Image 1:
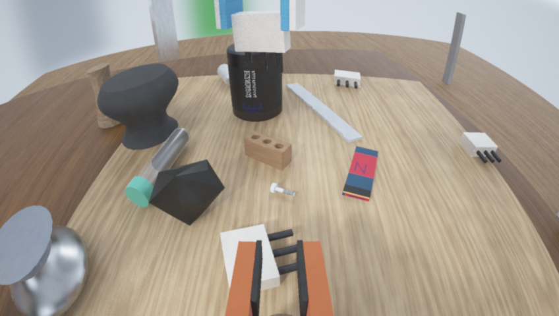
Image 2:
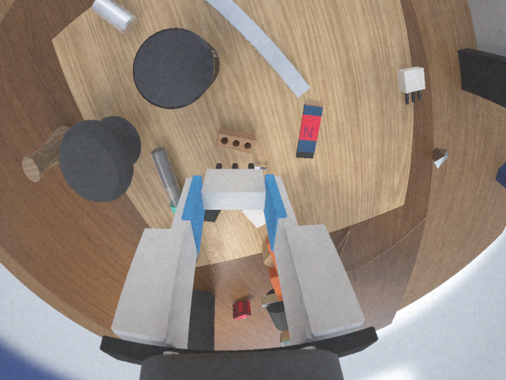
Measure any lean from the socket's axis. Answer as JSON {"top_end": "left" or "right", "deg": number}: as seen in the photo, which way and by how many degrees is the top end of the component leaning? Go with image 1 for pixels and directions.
{"top_end": "left", "deg": 2}
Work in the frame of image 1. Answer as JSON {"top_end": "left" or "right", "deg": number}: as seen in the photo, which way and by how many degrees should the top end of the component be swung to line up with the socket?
{"top_end": "right", "deg": 2}
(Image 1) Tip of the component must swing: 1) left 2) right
1
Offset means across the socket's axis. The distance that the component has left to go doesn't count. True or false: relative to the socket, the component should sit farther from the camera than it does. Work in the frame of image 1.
False
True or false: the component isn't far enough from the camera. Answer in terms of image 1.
False
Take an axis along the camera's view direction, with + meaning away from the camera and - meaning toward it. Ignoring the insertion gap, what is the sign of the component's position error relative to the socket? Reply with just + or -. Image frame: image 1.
+
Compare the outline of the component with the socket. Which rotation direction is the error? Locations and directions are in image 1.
Counterclockwise
